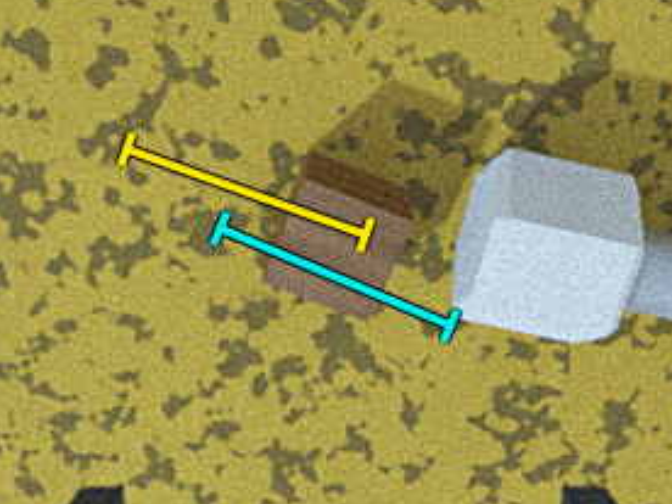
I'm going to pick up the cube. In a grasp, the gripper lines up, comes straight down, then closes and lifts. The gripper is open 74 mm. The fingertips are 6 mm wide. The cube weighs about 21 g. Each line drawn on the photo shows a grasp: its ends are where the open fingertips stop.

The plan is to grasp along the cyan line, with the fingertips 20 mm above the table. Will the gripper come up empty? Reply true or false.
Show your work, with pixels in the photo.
Open fingertips: (220, 228) and (450, 325)
Way in: clear.
The fingers overlap it by 13 mm from their tips.
Width at the pads: 32 mm
Once gripped, the pads press on it about 5° from head-on.
Weight: about 21 g
Center of mass: (337, 233), 11 mm horizontally from the middle of where it's gripped
The pads can hold that.
Answer: false
